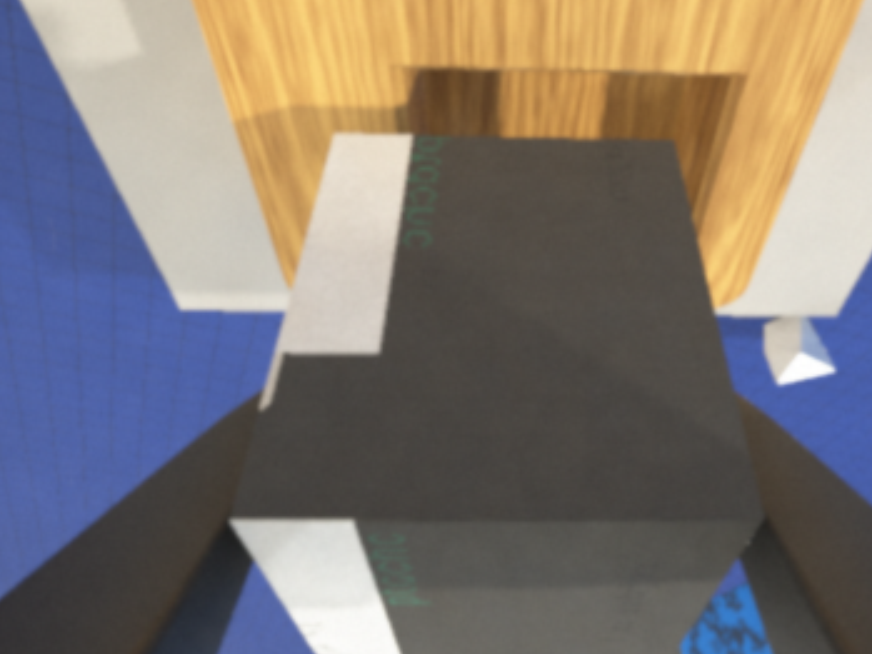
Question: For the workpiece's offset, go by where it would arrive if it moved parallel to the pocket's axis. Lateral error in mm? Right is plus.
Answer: -11.3 mm

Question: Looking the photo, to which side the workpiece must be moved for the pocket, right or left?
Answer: Right

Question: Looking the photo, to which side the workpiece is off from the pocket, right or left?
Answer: Left

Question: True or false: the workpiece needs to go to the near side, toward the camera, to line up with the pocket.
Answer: True
